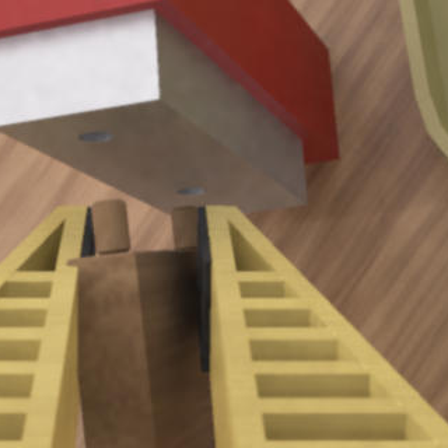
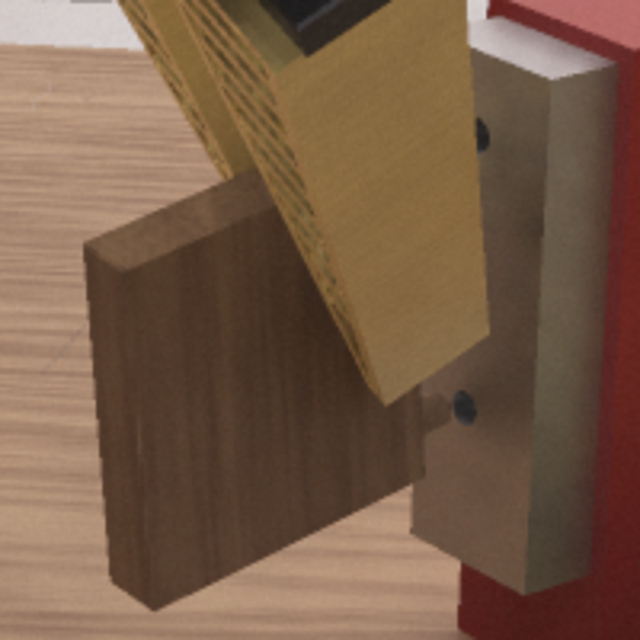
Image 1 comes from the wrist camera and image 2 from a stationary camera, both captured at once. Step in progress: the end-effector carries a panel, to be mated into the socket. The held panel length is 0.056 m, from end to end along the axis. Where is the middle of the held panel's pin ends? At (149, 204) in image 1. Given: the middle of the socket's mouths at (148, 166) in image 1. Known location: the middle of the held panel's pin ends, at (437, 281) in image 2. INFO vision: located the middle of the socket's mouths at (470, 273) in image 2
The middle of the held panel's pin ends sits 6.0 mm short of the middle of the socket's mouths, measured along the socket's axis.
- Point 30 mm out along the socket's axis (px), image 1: (158, 362)
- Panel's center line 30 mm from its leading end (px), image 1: (172, 401)
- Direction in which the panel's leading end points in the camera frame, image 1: [-0.11, -0.98, 0.15]
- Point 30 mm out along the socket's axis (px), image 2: (302, 317)
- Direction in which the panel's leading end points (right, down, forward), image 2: [0.79, -0.30, 0.53]
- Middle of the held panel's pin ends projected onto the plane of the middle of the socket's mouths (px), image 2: (470, 272)
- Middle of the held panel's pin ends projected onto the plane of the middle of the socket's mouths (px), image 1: (147, 166)
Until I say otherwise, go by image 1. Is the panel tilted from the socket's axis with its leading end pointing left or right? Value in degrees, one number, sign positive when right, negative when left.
-4
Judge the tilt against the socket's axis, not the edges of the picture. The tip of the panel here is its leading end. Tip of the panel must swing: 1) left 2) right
2
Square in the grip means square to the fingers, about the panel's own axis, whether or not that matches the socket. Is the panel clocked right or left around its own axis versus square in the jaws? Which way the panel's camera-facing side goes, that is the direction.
Left
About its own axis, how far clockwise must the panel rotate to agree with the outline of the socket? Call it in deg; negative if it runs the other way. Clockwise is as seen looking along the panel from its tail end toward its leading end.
-4
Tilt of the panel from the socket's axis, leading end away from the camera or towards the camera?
Towards
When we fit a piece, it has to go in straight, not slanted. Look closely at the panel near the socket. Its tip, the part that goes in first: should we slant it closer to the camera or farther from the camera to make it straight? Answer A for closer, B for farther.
B
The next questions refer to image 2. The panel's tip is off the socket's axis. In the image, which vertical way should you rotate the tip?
Down
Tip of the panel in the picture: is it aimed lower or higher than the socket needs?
higher
